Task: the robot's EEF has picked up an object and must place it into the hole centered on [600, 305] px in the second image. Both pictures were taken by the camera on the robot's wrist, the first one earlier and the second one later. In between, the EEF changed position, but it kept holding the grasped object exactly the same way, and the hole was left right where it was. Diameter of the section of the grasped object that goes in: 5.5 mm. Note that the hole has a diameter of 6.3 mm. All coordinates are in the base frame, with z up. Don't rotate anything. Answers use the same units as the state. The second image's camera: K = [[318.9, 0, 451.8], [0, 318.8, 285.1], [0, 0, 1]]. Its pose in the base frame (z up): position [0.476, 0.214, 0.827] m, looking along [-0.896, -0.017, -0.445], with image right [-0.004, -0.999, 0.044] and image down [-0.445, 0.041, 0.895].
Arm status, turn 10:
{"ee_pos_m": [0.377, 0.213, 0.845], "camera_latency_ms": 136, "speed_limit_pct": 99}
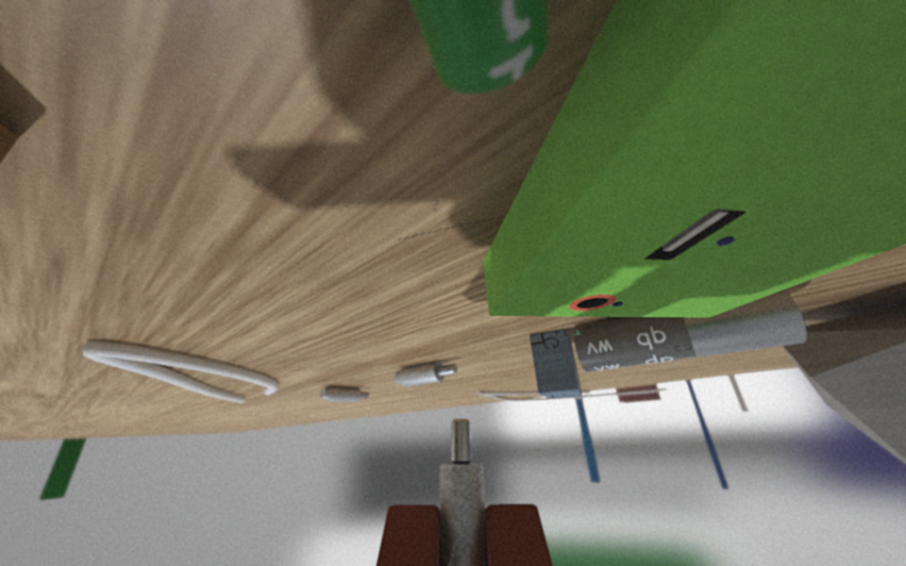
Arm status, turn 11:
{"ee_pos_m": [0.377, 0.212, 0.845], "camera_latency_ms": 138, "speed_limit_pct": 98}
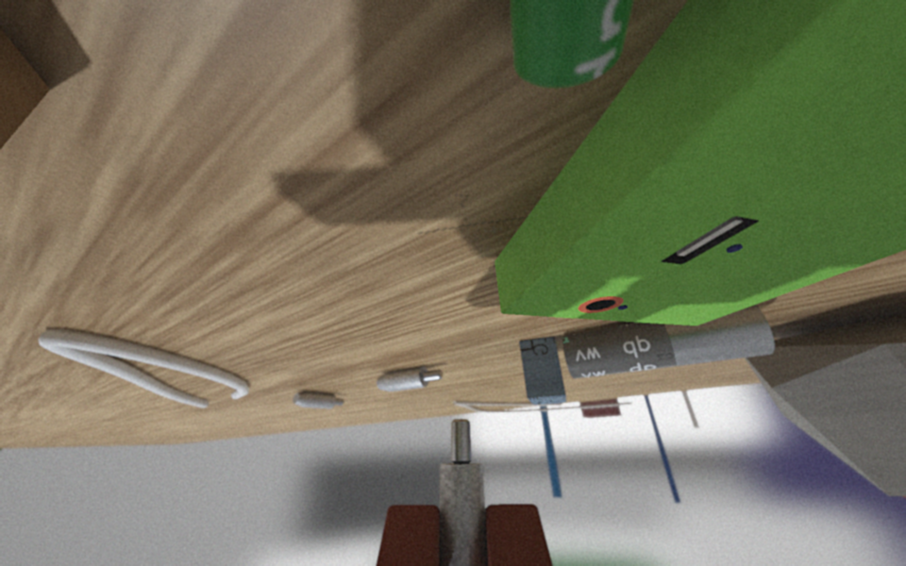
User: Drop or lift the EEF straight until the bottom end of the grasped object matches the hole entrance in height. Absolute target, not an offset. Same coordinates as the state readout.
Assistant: [0.377, 0.212, 0.825]
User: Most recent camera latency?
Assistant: 138 ms
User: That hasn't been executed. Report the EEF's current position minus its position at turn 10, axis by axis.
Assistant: [0.000, -0.001, 0.000]
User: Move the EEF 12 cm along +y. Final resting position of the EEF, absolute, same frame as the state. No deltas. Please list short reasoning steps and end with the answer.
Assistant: Now at [0.377, 0.212, 0.845]
Move by [0.000, 0.120, 0.000]
x: 0.377 + 0.000 = 0.377
y: 0.212 + 0.120 = 0.332
z: 0.845 + 0.000 = 0.845
Answer: [0.377, 0.332, 0.845]
